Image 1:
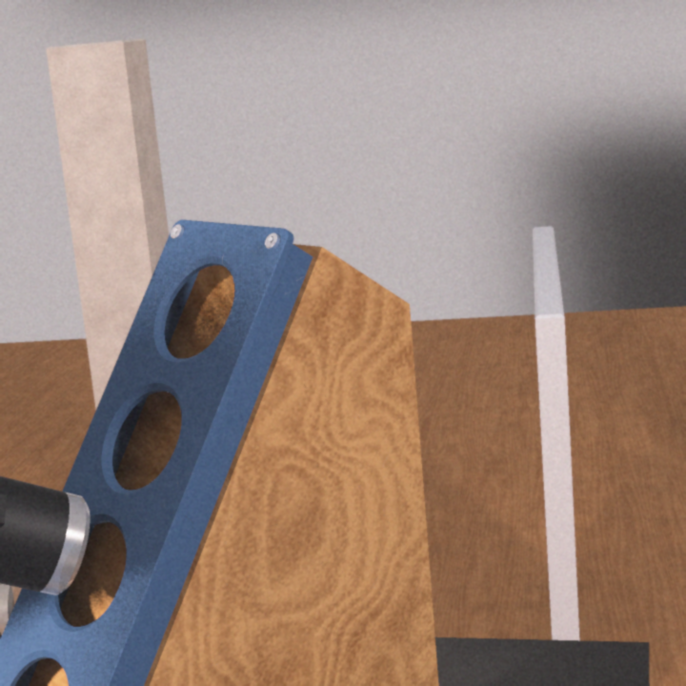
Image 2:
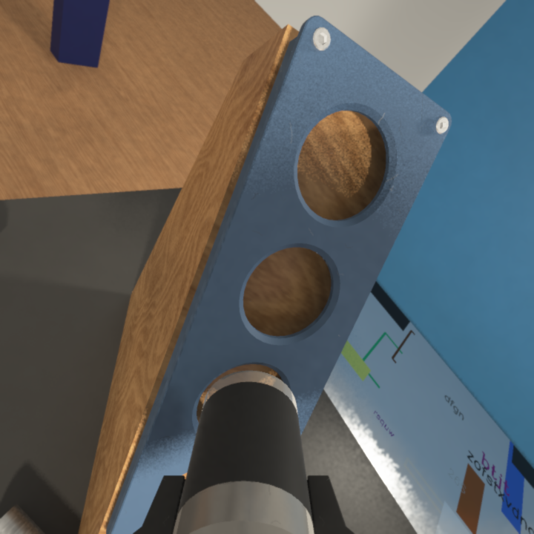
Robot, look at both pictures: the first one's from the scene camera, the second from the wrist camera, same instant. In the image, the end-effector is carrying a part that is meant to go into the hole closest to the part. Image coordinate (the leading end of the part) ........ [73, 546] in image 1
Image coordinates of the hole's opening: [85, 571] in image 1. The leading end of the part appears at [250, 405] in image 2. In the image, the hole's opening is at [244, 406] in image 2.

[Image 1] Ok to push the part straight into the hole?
No. Swing the part's rear end 6 degrees up in the image and 19 degrees towards the camera, pivoting on its leading end. Shift the part 6.4 mm down in the image and 2.0 mm towards the camera. Then push it straight in.
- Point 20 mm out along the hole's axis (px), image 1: [37, 555]
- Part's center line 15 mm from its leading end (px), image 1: [29, 536]
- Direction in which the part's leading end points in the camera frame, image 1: [0.86, 0.28, 0.42]
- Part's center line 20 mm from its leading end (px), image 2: [247, 454]
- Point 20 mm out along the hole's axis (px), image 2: [261, 449]
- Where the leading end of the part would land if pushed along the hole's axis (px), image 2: [244, 392]
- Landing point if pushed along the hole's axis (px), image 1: [89, 552]
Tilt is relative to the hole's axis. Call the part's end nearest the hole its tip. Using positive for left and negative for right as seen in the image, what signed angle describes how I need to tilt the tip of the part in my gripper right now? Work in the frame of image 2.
19°
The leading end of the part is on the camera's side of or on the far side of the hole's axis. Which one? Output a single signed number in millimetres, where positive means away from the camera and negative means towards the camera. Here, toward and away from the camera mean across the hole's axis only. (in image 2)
-6.3
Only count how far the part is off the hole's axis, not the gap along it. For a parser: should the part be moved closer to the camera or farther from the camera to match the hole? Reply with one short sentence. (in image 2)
It should be moved farther from the camera.
